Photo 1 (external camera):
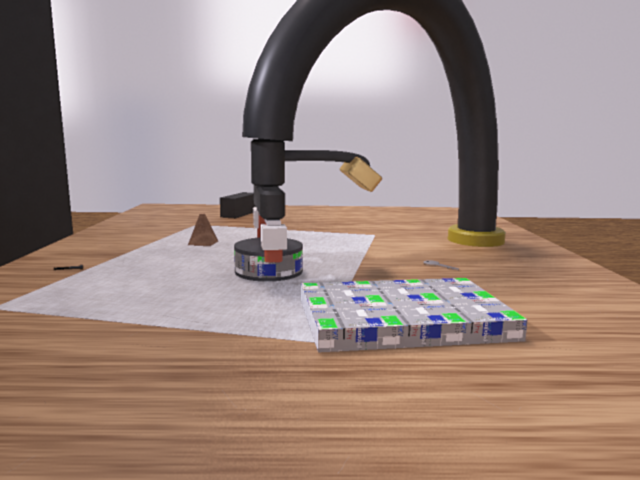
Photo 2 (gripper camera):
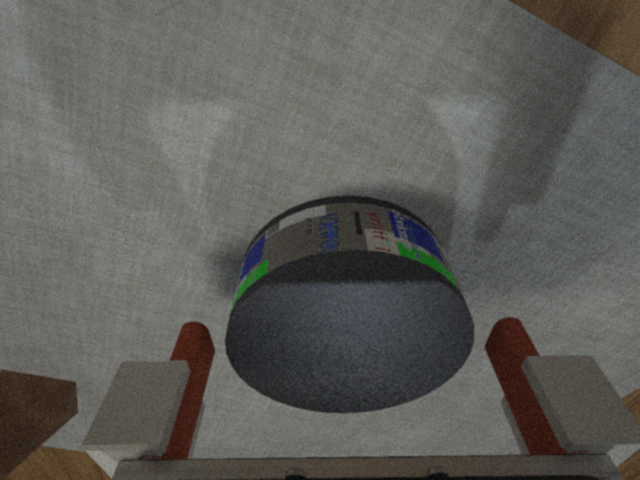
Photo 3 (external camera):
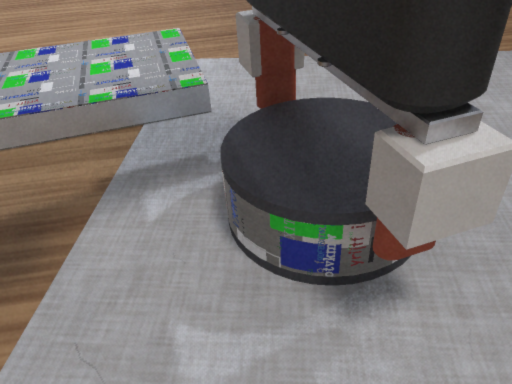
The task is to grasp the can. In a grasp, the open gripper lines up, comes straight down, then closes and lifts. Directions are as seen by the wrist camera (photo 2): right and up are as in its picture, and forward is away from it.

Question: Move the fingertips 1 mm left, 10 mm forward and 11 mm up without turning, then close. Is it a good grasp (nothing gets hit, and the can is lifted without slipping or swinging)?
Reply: Yes.

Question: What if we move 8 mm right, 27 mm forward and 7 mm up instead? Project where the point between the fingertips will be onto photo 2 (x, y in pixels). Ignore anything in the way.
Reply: (363, 304)

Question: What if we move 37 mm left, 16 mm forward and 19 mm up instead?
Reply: (254, 278)

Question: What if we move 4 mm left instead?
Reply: (340, 335)
